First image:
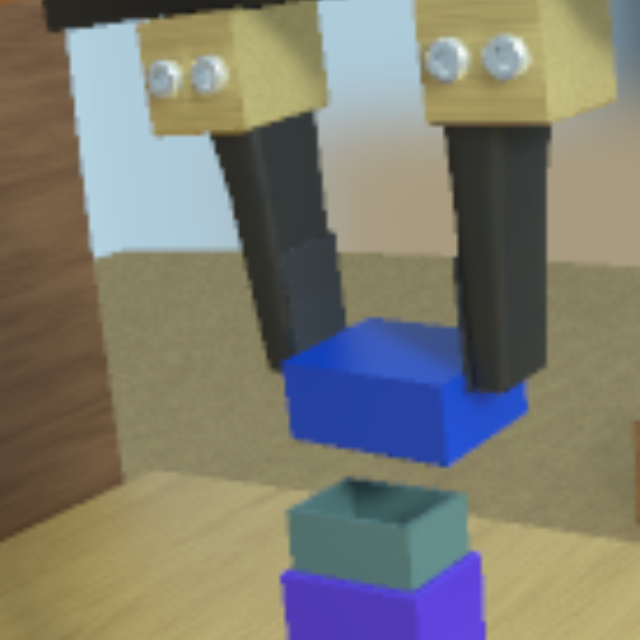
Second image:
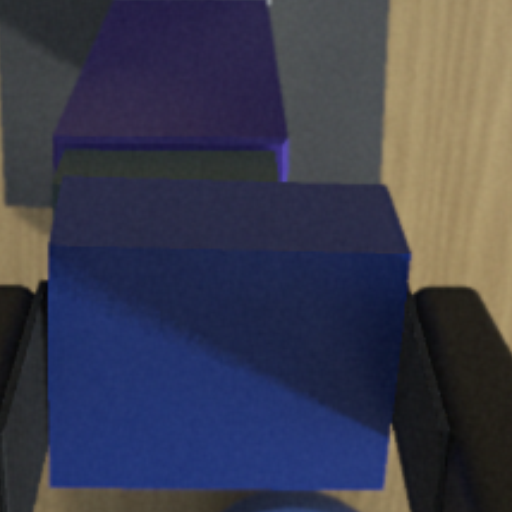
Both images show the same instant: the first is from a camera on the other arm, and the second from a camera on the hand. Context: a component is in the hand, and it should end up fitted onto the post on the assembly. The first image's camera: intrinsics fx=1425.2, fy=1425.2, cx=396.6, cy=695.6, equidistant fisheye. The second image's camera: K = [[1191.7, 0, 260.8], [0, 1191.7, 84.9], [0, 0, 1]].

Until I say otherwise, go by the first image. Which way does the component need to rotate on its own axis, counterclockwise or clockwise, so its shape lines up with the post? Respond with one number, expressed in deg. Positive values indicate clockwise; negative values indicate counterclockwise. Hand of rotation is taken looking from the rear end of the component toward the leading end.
-2

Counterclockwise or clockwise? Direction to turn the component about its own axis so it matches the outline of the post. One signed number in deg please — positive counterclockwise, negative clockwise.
2

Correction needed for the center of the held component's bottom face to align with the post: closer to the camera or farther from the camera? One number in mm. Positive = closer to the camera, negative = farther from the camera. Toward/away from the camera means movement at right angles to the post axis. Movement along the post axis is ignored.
-0.8

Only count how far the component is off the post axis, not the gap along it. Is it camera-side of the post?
Yes.

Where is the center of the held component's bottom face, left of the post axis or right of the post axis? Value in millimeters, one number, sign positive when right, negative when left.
5.8

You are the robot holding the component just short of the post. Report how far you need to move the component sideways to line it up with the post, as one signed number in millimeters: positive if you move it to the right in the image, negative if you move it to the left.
-5.8 mm

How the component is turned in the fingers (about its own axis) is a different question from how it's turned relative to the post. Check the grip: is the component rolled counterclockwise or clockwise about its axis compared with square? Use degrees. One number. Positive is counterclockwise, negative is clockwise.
-2
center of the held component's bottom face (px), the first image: (410, 426)
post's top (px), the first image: (376, 501)
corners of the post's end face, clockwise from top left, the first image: (285, 510), (347, 476), (466, 493), (408, 529)
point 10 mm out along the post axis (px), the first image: (371, 437)
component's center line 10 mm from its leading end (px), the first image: (404, 362)
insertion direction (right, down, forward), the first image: [0.07, 0.89, 0.46]
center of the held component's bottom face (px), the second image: (220, 292)
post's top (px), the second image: (166, 264)
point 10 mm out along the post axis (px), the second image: (160, 311)
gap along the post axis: 11.5 mm
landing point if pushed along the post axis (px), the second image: (221, 239)
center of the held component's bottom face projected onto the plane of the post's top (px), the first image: (415, 500)
